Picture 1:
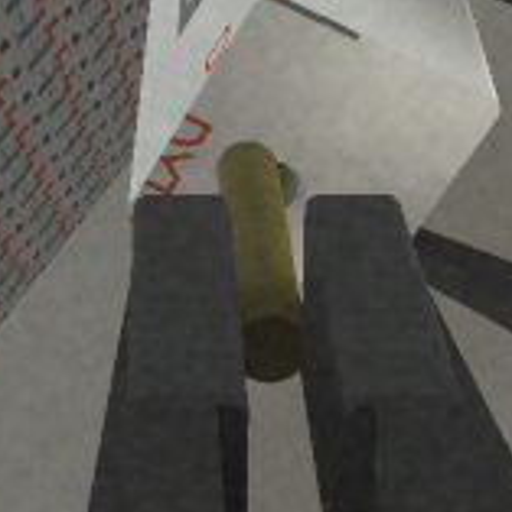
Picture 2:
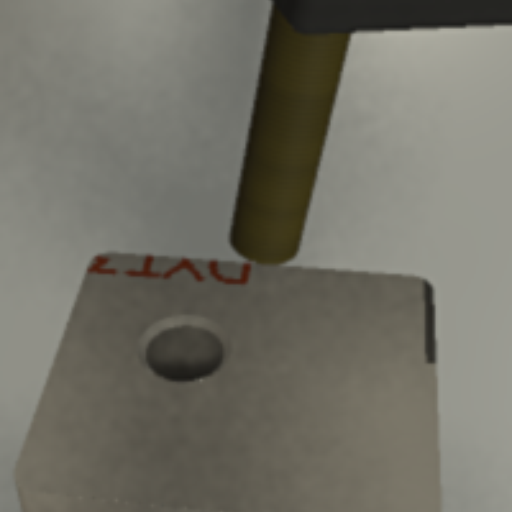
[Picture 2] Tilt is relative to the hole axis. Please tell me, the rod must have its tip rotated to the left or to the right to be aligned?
To the right.
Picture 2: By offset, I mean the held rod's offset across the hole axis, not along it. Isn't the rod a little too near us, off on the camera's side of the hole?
No
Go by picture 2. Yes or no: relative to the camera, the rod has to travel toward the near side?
Yes
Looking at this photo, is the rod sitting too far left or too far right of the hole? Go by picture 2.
It's sitting too far right.
